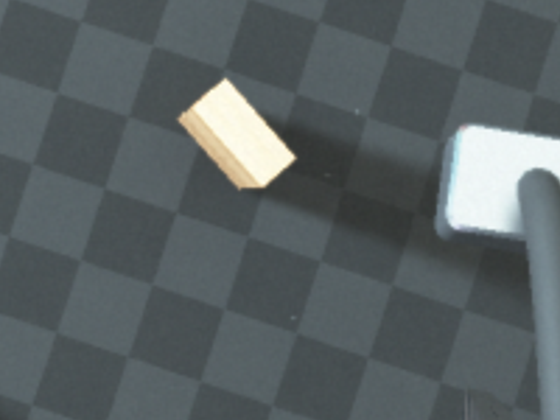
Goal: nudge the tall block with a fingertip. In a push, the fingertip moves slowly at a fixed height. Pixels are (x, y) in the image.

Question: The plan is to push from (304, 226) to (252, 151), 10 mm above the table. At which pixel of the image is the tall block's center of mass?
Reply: (232, 137)

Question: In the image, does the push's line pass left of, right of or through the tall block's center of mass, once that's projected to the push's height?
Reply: Right of it

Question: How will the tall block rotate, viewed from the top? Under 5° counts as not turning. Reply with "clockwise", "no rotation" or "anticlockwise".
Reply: anticlockwise
